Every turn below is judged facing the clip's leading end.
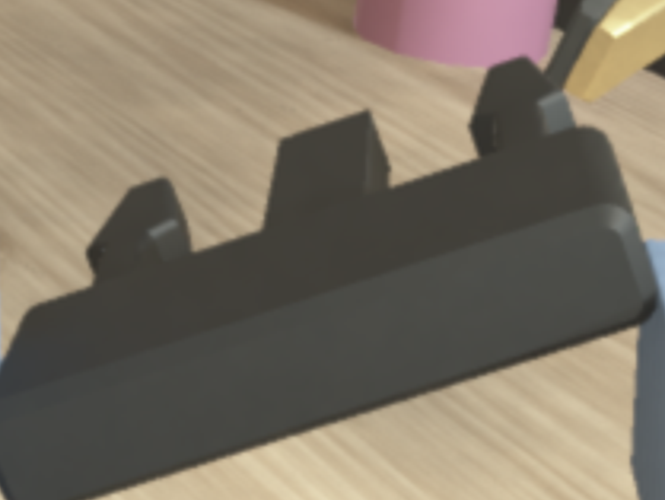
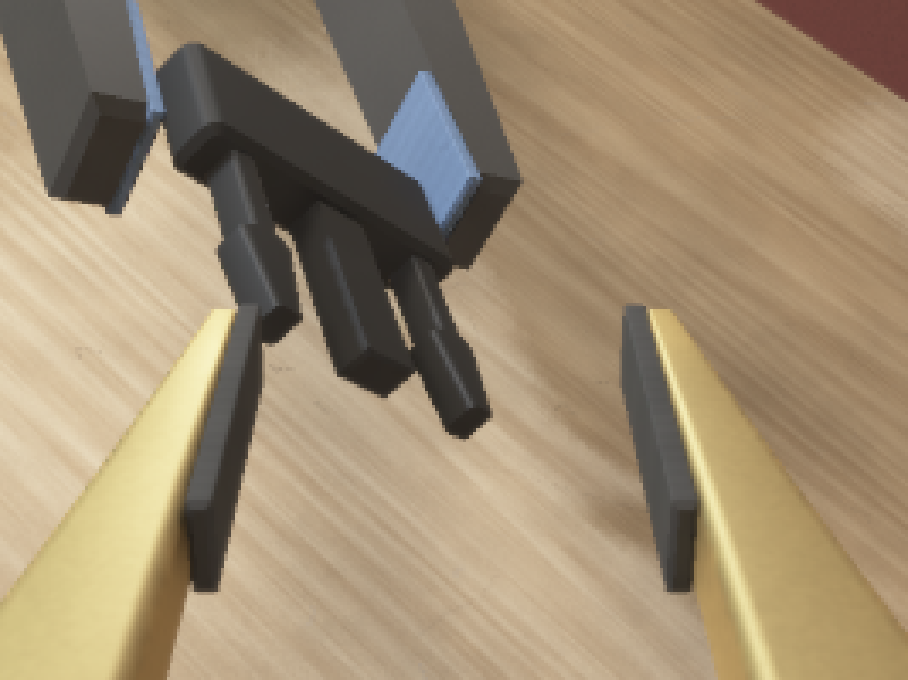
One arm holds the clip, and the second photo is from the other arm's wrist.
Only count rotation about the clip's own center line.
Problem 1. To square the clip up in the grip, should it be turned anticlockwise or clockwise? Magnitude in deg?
20° anticlockwise

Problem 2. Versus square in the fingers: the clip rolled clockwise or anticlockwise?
clockwise
